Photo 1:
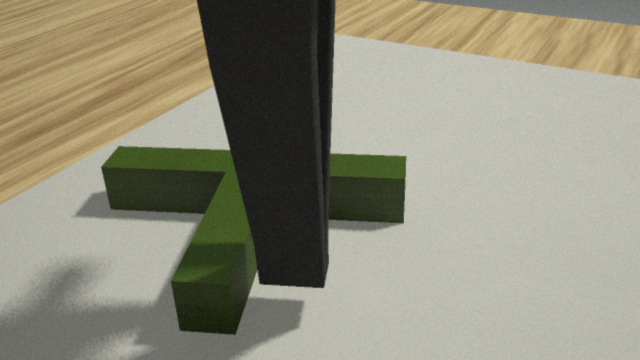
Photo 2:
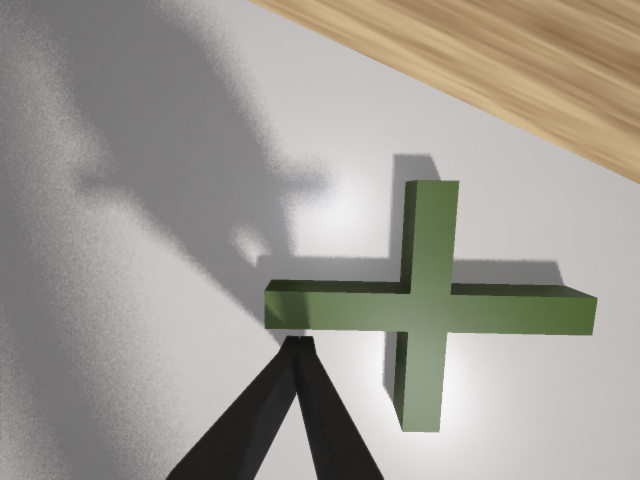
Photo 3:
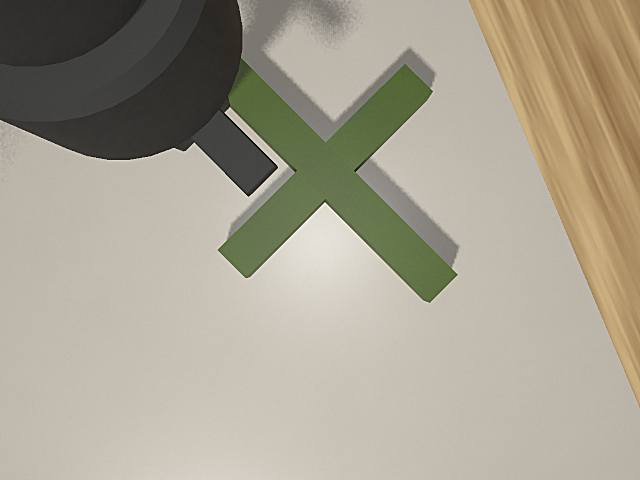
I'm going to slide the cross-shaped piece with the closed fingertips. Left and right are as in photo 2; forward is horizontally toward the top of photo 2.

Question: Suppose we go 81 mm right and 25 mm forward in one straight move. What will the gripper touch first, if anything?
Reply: The cross-shaped piece
